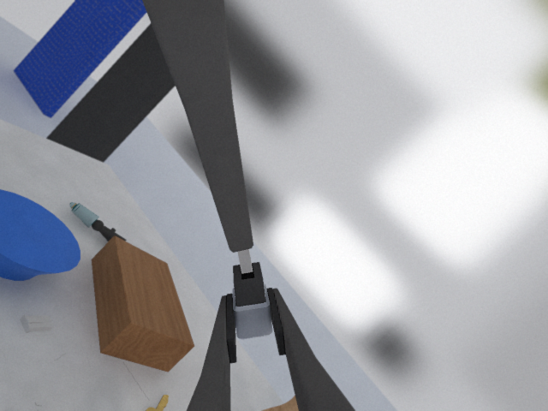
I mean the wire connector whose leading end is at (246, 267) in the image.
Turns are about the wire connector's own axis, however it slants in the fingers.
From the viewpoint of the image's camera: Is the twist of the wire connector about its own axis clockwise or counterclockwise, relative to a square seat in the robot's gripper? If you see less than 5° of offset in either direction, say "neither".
neither
